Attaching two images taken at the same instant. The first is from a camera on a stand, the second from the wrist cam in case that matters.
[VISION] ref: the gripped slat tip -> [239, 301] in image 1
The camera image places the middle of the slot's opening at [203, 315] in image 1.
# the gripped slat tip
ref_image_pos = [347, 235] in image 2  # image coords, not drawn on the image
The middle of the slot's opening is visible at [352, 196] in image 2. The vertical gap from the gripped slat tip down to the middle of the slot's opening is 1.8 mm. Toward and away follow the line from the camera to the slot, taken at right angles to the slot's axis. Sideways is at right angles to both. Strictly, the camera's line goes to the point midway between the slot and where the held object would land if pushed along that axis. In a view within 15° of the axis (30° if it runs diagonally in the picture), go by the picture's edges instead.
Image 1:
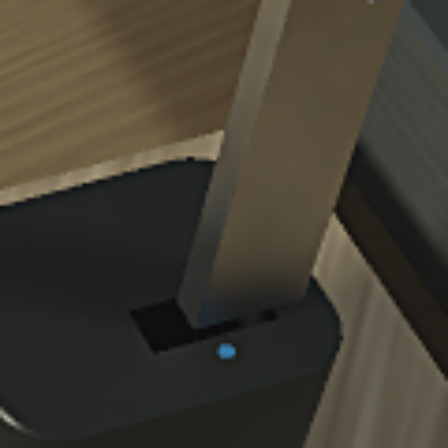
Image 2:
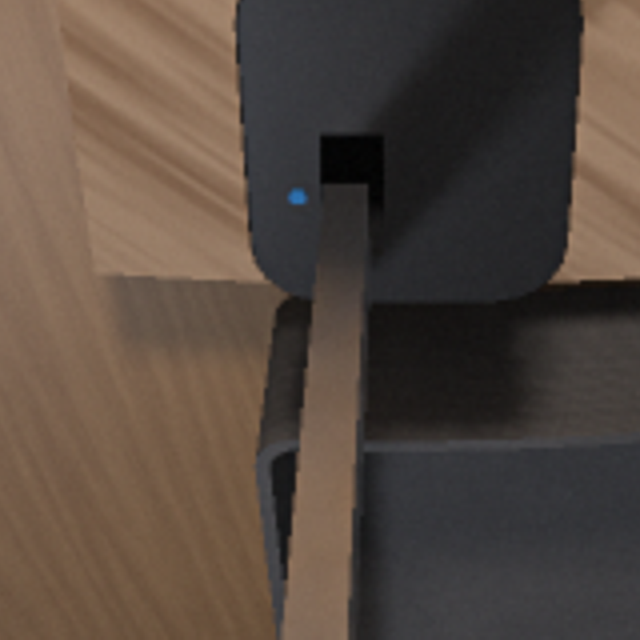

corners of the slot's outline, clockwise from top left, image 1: [128, 311], [252, 277], [278, 318], [153, 354]
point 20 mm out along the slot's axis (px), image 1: [231, 219]
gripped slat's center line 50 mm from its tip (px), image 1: [319, 42]
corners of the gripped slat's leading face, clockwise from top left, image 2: [324, 183], [368, 183], [370, 285], [328, 284]
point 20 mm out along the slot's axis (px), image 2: [345, 306]
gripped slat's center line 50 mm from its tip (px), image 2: [326, 568]
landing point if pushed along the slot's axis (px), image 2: [348, 226]
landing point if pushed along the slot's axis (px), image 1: [237, 309]

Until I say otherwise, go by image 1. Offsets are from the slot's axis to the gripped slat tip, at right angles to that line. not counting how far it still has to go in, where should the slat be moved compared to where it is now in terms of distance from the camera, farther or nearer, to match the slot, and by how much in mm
nearer, 2.5 mm

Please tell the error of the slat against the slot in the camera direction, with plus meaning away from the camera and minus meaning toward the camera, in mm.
+2.5 mm

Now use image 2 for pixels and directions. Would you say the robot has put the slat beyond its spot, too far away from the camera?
Yes

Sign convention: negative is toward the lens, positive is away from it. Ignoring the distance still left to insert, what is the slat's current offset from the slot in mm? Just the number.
4.6

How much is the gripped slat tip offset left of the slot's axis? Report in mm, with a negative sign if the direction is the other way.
+0.3
